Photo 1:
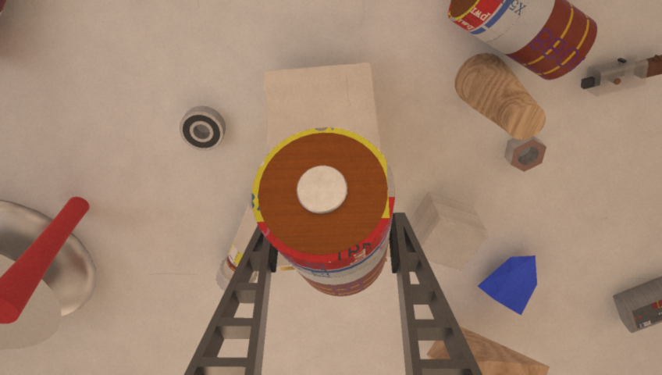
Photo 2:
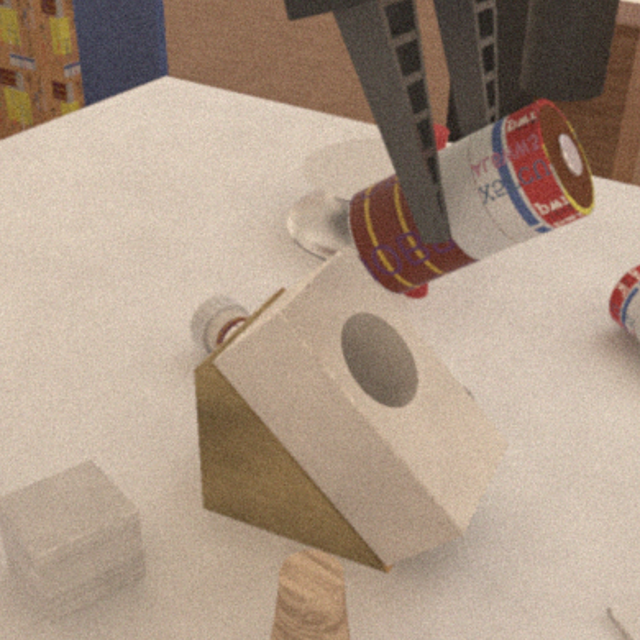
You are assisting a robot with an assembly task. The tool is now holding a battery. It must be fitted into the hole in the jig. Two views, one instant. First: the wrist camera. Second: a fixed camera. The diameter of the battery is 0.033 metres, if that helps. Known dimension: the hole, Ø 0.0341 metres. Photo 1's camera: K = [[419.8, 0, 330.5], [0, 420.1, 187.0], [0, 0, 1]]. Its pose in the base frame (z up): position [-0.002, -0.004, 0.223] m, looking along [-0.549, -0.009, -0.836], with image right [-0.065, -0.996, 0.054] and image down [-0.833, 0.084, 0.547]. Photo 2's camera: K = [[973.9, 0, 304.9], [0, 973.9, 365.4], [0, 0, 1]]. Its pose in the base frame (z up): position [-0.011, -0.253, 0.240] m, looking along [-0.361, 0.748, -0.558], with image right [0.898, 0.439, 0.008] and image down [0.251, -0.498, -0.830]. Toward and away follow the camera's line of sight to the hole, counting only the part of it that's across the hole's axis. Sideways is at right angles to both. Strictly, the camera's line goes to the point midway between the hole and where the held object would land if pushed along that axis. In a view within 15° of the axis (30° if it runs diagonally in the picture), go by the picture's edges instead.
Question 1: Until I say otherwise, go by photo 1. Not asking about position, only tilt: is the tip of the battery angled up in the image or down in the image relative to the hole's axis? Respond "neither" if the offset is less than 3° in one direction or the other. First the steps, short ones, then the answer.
Tip at (340, 249)
50 mm back along its center line: (326, 205)
If it were straight, that would be at (343, 240)
The difference has a component of 35.2 px up in the image
At about 4.01 px/mm, that's 35.2 / 4.01 = 8.8 mm
Its rear end leans asin(8.8 / 50) = 10° that way, so its tip points down in the image
Answer: down
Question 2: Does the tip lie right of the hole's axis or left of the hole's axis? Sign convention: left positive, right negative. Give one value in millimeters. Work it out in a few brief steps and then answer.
Tip at (340, 249), hole at (330, 183)
Gap along the axis ≈ 28.7 mm
Pushed straight in, it lands at (339, 253)
Its miss has a component of 8.9 px right
Scale that way ≈ 2.29 px/mm
Offset = 8.9 / 2.29 = 3.9 mm
Answer: -3.9
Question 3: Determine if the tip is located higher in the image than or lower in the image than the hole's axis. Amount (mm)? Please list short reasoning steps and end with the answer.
Tip at (340, 249), hole at (330, 183)
Gap along the axis ≈ 28.7 mm
Pushed straight in, it lands at (339, 253)
Its miss has a component of 69.8 px down in the image
Scale that way ≈ 2.28 px/mm
Offset = 69.8 / 2.28 = 30.6 mm
Answer: lower, 30.6 mm
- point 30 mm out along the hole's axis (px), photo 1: (330, 167)
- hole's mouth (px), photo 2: (380, 359)
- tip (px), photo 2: (380, 243)
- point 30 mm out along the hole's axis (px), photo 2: (448, 317)
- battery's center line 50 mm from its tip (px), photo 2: (530, 173)
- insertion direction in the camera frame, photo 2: [-0.63, 0.42, 0.65]
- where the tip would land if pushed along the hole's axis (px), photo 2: (318, 287)
